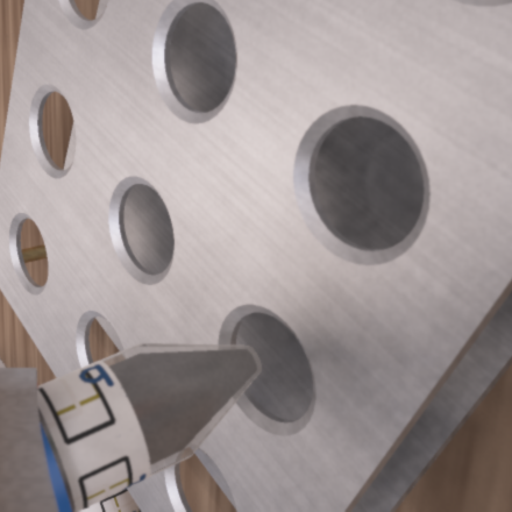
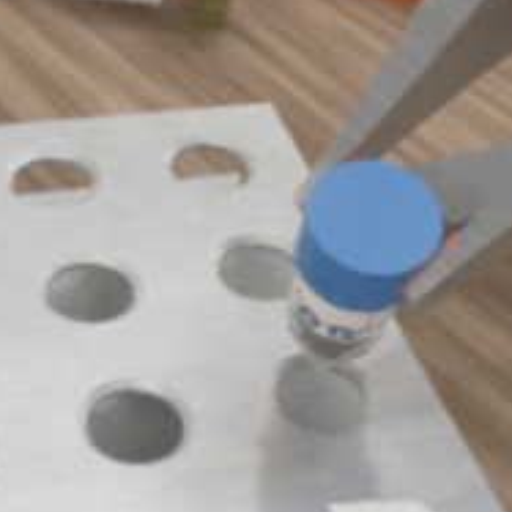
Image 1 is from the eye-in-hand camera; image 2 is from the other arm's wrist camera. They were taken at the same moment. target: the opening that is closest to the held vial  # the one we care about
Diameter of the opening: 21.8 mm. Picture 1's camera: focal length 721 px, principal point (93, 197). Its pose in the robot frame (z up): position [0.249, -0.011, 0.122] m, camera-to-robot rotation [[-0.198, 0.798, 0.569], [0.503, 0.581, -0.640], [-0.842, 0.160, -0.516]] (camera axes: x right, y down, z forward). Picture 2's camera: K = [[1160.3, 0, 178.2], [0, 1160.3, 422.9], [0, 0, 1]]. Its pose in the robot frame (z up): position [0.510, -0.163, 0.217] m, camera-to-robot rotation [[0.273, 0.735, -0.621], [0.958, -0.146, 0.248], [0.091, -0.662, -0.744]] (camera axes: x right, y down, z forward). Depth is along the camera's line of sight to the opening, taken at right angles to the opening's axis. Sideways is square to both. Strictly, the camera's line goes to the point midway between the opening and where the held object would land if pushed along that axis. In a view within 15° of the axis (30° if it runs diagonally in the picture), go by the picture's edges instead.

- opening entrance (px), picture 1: (263, 369)
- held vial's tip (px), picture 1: (253, 358)
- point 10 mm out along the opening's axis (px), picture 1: (224, 384)
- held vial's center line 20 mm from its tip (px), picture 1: (158, 401)
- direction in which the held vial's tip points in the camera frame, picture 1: [0.91, -0.32, 0.28]
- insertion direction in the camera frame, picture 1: [0.84, -0.16, 0.52]
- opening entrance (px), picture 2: (322, 392)
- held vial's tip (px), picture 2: (319, 358)
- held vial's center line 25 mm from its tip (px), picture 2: (341, 302)
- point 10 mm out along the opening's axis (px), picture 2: (330, 361)
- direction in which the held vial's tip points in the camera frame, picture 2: [-0.08, 0.42, 0.90]
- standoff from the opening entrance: 5.3 mm
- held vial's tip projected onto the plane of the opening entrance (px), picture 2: (314, 374)
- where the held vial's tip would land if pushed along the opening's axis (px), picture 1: (273, 351)

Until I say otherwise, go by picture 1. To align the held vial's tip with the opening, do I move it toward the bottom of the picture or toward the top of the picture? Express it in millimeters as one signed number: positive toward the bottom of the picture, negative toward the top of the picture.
2.4

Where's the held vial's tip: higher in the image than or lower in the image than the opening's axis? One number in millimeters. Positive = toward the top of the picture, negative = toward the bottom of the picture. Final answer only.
2.4

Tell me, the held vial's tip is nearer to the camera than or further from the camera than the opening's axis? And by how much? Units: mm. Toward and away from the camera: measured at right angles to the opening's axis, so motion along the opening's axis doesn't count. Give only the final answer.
5.0 mm nearer

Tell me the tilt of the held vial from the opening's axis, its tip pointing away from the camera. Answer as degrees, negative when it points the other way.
-16.3

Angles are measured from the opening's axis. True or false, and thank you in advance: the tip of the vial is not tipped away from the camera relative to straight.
True

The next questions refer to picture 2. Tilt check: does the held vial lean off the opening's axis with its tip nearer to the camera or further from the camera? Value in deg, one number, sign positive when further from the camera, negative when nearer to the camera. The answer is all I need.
16.1
